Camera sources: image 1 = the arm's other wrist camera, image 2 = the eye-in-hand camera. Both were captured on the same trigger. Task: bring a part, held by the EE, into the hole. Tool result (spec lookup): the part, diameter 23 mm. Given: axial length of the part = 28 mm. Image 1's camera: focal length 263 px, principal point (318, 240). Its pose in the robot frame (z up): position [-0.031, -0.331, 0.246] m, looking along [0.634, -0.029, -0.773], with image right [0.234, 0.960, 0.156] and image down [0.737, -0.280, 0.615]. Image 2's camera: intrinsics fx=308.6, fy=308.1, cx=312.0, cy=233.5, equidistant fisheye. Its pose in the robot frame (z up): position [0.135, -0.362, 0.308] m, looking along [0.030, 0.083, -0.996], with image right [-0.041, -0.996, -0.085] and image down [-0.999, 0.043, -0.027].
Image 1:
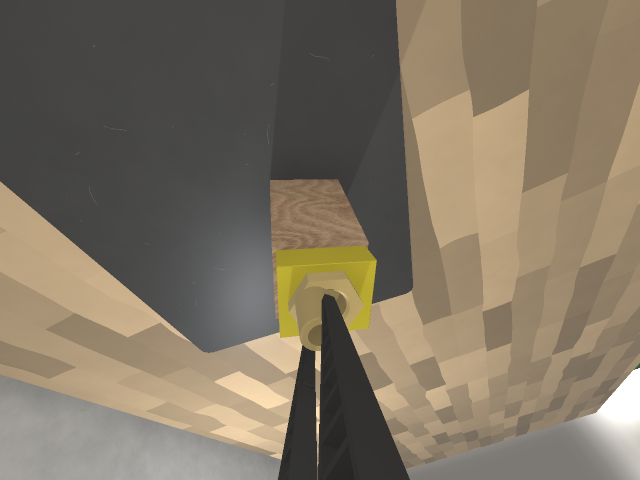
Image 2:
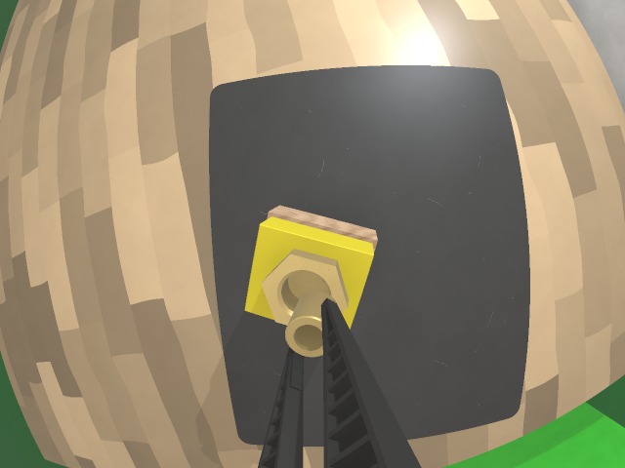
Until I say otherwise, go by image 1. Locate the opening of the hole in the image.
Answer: (327, 309)

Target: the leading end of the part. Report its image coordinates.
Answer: (313, 302)

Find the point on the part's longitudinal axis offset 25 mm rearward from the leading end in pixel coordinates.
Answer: (320, 330)

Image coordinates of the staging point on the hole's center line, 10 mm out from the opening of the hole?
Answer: (330, 319)

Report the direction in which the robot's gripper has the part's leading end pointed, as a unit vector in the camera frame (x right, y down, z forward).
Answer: [-0.17, -0.39, 0.91]

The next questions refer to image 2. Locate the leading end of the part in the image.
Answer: (317, 310)

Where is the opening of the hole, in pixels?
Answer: (303, 295)

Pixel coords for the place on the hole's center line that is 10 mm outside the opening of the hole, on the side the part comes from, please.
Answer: (300, 304)

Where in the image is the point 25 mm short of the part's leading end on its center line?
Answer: (310, 334)

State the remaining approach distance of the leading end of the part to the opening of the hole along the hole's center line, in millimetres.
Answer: 0.2 mm

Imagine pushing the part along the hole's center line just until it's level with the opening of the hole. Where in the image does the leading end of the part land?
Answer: (317, 310)

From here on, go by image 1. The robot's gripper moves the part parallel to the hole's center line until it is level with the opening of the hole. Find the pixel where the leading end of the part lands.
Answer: (313, 302)

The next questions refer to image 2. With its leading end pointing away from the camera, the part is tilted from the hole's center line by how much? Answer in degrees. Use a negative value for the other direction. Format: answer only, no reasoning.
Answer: 0.0

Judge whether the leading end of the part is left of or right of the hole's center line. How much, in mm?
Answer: Right, 9.4 mm

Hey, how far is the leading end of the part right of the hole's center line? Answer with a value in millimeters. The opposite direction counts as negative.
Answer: 9.4

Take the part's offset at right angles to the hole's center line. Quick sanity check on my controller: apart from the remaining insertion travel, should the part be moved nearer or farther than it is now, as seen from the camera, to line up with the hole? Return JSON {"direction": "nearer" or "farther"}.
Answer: {"direction": "nearer"}

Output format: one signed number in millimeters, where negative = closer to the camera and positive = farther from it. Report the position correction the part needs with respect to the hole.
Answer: -5.4

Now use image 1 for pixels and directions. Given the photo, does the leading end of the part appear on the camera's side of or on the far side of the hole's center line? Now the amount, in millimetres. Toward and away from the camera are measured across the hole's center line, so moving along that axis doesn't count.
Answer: Camera's side, 8.1 mm
